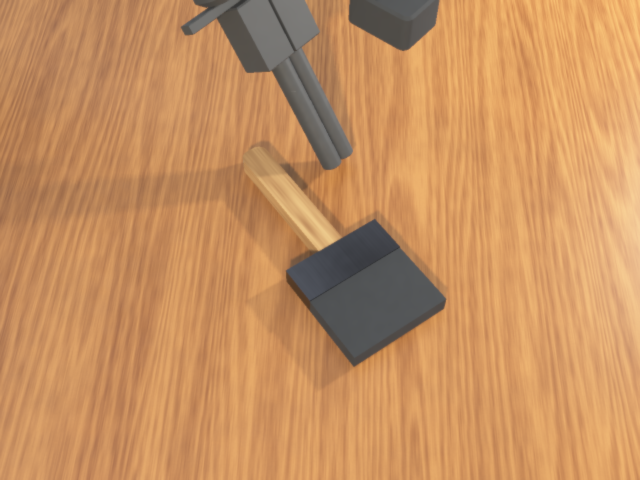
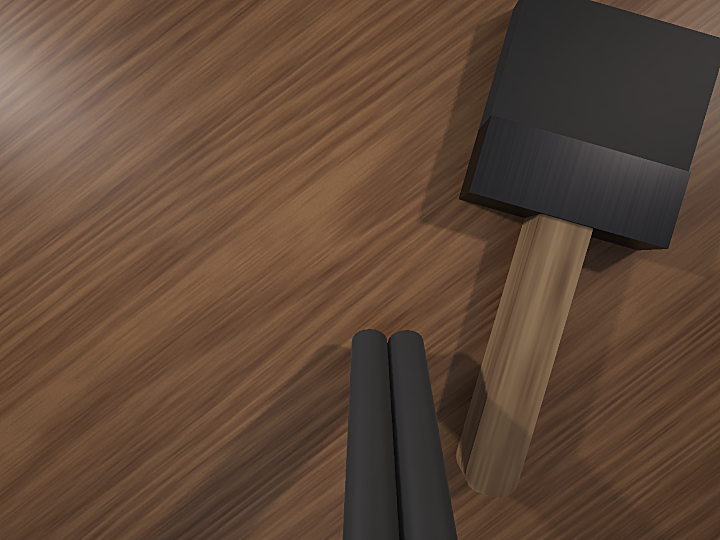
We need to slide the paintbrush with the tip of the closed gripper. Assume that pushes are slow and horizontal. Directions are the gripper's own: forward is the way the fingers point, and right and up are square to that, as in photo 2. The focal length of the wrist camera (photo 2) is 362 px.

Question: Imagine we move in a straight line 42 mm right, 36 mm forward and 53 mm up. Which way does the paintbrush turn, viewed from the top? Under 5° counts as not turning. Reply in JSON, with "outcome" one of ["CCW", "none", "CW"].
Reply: {"outcome": "CW"}

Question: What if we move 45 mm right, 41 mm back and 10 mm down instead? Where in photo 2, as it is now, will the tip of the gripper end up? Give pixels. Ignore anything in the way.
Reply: [561, 487]
